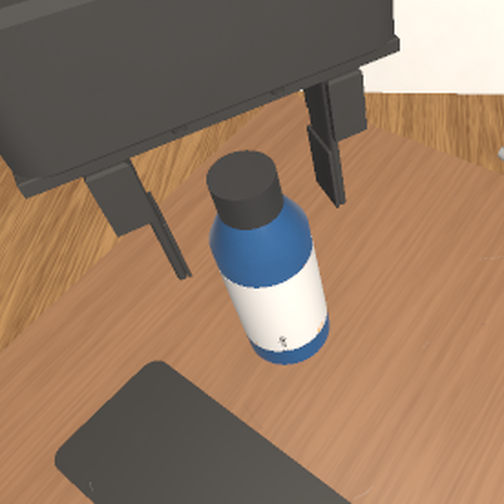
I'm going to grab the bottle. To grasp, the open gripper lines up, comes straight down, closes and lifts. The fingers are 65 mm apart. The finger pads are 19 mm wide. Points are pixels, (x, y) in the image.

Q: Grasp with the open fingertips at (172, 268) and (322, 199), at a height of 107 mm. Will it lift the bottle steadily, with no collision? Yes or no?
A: No
